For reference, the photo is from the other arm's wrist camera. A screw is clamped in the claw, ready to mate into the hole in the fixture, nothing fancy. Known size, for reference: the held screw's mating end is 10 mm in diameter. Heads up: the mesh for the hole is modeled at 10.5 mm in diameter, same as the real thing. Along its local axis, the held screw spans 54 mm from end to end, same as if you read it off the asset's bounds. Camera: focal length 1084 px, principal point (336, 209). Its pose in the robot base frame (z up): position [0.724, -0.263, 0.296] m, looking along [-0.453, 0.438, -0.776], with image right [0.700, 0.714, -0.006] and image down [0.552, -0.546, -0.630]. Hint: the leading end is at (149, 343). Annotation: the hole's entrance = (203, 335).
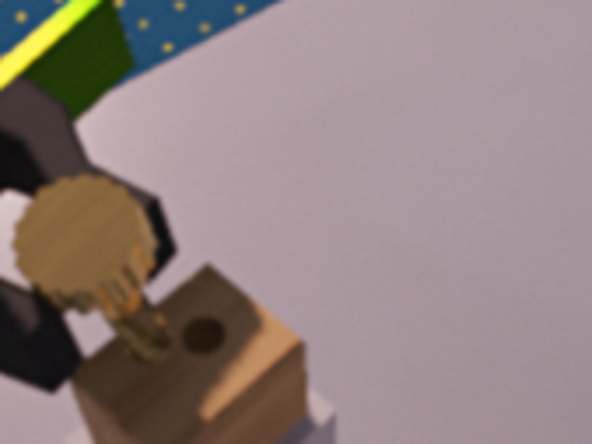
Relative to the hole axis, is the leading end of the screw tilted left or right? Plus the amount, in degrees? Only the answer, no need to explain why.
right, 8°
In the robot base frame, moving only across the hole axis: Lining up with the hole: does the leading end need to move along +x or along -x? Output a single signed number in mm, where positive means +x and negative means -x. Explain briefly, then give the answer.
Move right ≈ 12.0 mm, along [0.48, 0.88, 0.00]
Move farther from the camera ≈ 1.9 mm, along [-0.88, 0.48, 0.00]
x: 12.0 × 0.48 + 1.9 × -0.88 = 4.1 mm
So: 4.1
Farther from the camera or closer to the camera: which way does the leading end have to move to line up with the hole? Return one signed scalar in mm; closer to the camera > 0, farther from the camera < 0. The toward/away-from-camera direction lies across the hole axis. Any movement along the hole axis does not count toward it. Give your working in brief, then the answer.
Leading end at (149, 343), hole at (203, 335)
Gap along the axis ≈ 4.8 mm
Pushed straight in, it lands at (152, 354)
Its miss has a component of 7.2 px closer to the camera
Scale that way ≈ 3.72 px/mm
Offset = 7.2 / 3.72 = 1.9 mm
So: -1.9
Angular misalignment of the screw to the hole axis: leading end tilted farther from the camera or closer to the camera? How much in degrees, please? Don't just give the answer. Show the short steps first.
Leading end at (149, 343)
50 mm back along its center line: (83, 243)
If it were straight, that would be at (112, 199)
The difference has a component of 33.1 px closer to the camera
At about 4.18 px/mm, that's 33.1 / 4.18 = 7.9 mm
Its back end leans asin(7.9 / 50) = 9° that way, so its leading end points farther from the camera
So: farther, 9°
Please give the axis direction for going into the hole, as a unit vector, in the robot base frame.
[0.00, 0.00, -1.00]
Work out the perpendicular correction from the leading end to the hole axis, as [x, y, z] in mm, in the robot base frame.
[4.0, 11.4, 0.0]
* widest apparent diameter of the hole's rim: 46 px
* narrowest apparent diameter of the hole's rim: 38 px
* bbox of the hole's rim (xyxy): [180, 316, 226, 355]
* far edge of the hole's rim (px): (198, 316)
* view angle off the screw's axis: 26°
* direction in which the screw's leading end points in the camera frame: [0.09, 0.47, 0.88]
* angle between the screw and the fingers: 99°
